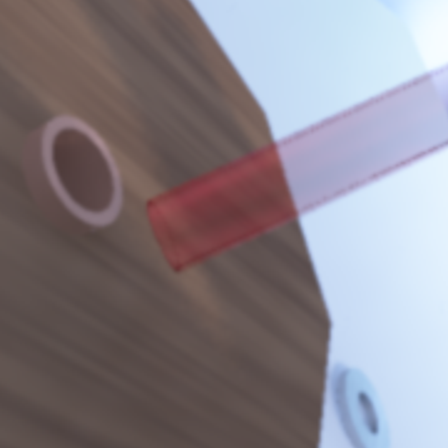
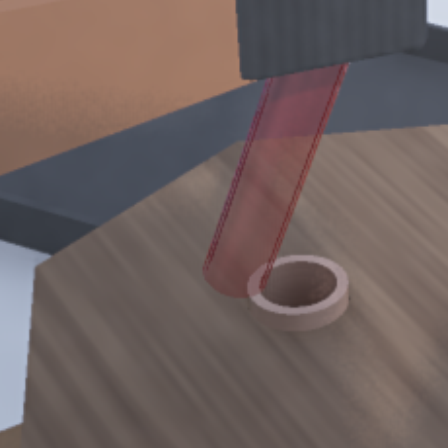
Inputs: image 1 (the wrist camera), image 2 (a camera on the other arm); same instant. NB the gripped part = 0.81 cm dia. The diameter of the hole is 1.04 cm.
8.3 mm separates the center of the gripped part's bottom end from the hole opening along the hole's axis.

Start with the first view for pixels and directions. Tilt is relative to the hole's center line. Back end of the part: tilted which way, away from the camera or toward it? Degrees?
Away from the camera, 19°
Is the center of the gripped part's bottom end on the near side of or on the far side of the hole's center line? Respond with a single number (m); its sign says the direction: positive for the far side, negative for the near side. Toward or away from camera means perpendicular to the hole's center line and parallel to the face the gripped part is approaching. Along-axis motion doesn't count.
-0.0049
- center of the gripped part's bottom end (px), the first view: (163, 236)
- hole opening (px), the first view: (84, 169)
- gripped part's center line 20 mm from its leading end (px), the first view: (338, 155)
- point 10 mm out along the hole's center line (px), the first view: (154, 132)
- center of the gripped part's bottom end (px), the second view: (235, 275)
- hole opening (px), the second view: (298, 283)
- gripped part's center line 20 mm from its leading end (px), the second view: (276, 157)
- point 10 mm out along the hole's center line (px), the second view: (294, 223)
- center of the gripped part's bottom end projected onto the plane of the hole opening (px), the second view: (239, 326)
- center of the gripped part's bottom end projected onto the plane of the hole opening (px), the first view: (101, 265)
